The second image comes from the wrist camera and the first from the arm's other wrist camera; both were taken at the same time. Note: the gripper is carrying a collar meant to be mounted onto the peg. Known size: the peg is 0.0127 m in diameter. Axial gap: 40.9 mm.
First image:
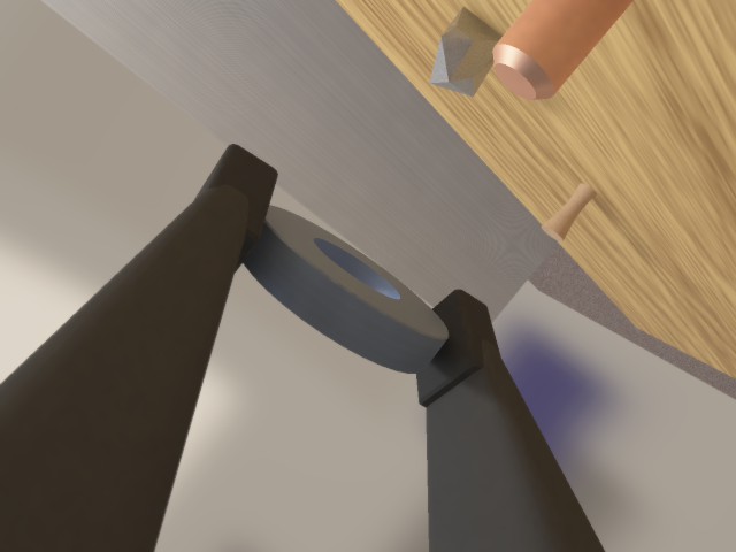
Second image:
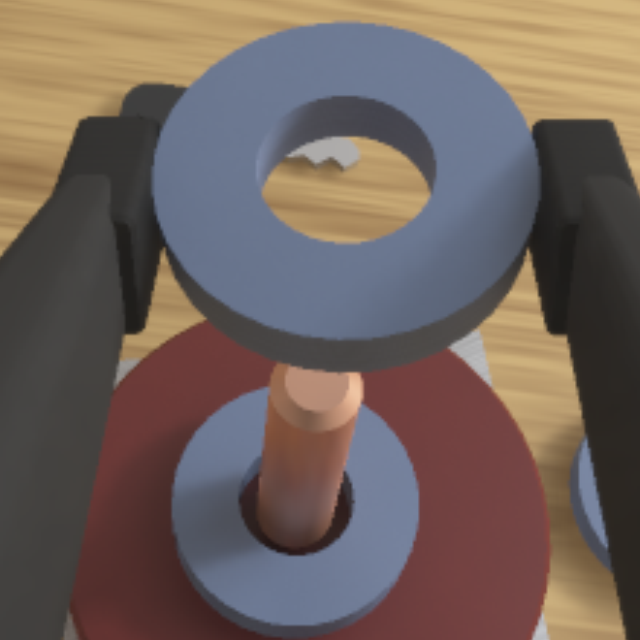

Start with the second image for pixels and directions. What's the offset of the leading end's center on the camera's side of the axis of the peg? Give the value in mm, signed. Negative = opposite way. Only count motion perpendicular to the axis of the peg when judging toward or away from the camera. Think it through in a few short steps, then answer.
The second image: leading end at (346, 205), peg at (317, 381)
The first image: leading end at (357, 267), peg at (514, 82)
Let g be the gap along the axis, d the offset away from the second image's camera, and s the offset to the right in the second image
s ≈ -0.2 mm
In the second image it looks 19.0 mm out along the axis: 0.43 g + 0.9 d = 19.0
In the first image it looks 39.1 mm out along the axis: 0.94 g + 0.28 d - 0.17 s = 39.1
Solving: g = 41.1 mm, d = 1.5 mm
=> -1.5
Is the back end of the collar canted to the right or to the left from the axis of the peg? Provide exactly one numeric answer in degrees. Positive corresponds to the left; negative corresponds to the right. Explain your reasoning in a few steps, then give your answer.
Leading end at (346, 205)
10 mm back along its center line: (346, 151)
If it were straight, that would be at (355, 151)
The difference has a component of 9.1 px to the left
At about 9.8 px/mm, that's 9.1 / 9.8 = 0.9 mm
Its back end leans asin(0.9 / 10) = 5° that way, so its leading end points to the right
=> 5
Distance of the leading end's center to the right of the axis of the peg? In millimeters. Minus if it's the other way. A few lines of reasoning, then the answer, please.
Leading end at (346, 205), peg at (317, 381)
Gap along the axis ≈ 40.9 mm
Pushed straight on, it lands at (317, 371)
Its miss has a component of 1.8 px to the left
Scale that way ≈ 7.44 px/mm
Offset = 1.8 / 7.44 = 0.2 mm
=> -0.2
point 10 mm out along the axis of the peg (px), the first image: (475, 130)
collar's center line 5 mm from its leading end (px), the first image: (341, 290)
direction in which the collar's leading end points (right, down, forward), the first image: [0.56, -0.81, -0.16]
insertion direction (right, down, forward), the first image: [0.63, -0.76, -0.12]
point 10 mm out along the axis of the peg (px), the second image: (323, 347)
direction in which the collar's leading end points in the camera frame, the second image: [0.00, 0.59, 0.81]
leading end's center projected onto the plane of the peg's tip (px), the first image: (510, 82)
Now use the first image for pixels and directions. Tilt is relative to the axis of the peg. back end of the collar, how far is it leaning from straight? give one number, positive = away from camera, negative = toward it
+2°
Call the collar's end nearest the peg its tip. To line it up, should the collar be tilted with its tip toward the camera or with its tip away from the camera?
Tilt it 2° with its tip away from the camera.
